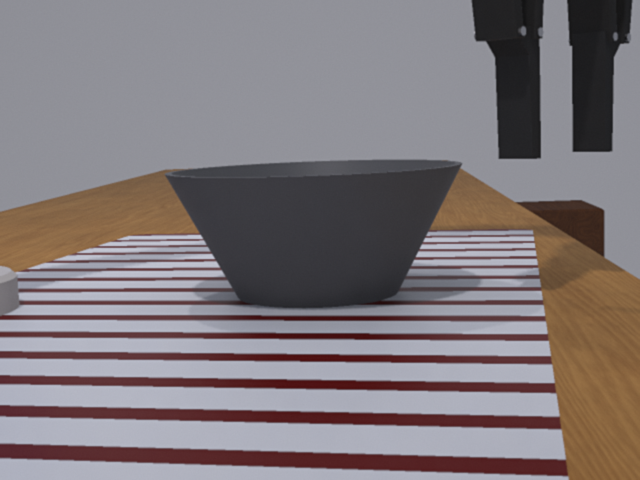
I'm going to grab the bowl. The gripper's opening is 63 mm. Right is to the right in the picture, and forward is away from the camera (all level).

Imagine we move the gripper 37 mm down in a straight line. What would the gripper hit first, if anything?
Nothing
